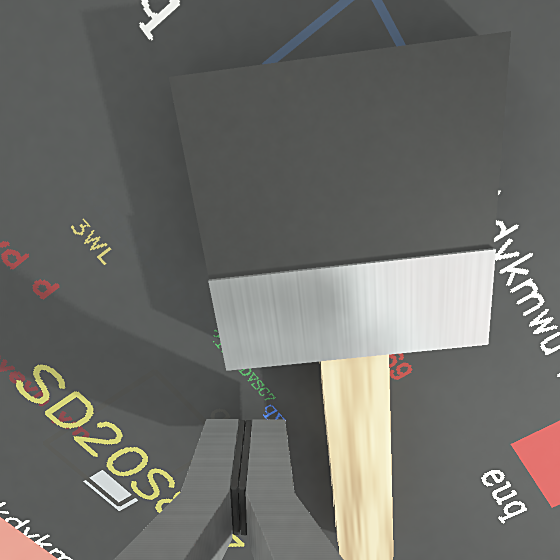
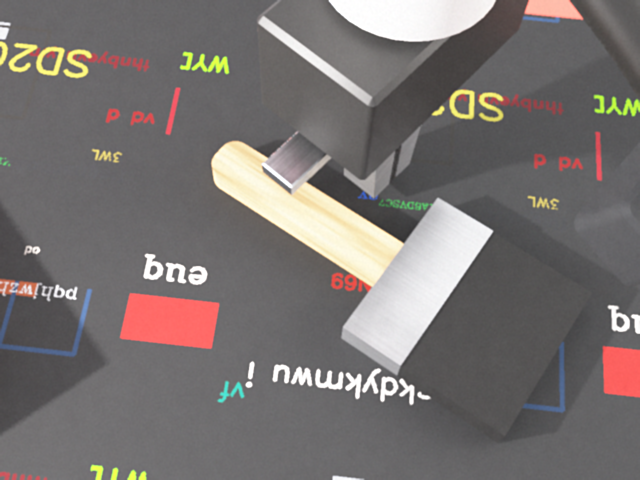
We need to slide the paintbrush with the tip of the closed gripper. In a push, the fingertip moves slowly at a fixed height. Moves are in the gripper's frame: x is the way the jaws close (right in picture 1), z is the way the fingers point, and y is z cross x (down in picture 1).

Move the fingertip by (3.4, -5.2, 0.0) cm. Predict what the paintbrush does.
It slides along with almost no turn.

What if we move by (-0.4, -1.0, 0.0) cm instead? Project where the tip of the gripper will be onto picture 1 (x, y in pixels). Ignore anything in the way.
(231, 414)
